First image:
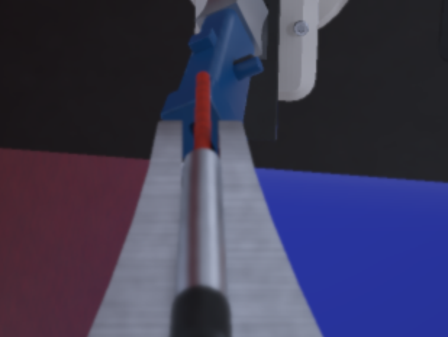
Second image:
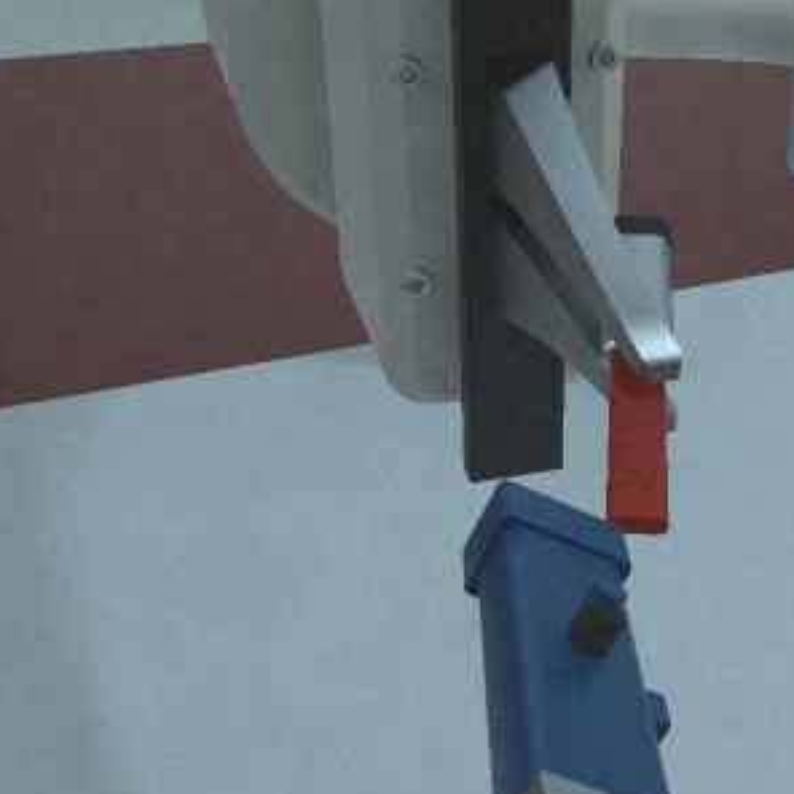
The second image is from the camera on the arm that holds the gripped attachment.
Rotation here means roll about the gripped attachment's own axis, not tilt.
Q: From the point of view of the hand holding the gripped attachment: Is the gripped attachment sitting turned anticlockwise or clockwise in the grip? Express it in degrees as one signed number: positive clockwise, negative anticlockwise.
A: 26

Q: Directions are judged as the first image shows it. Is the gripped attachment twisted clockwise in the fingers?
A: no

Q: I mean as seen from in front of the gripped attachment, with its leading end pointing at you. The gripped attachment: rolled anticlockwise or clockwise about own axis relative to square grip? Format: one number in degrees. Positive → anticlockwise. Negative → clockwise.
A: 26

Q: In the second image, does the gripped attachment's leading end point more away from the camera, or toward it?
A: away
